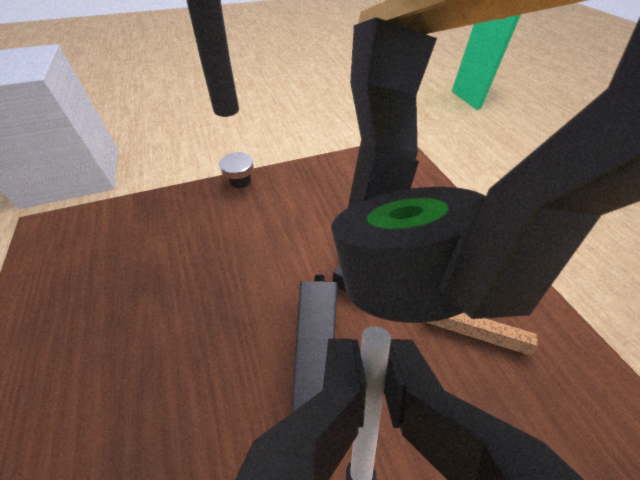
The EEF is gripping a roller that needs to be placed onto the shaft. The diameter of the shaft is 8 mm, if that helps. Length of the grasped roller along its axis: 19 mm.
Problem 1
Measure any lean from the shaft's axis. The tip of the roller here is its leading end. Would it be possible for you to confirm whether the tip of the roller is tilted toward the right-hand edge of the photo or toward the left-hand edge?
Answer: It is tilted toward the right-hand edge.

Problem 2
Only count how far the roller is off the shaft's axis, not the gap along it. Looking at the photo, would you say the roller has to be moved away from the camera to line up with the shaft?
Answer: No

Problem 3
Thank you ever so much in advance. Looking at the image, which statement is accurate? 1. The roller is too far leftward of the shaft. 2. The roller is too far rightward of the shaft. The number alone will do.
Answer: 2
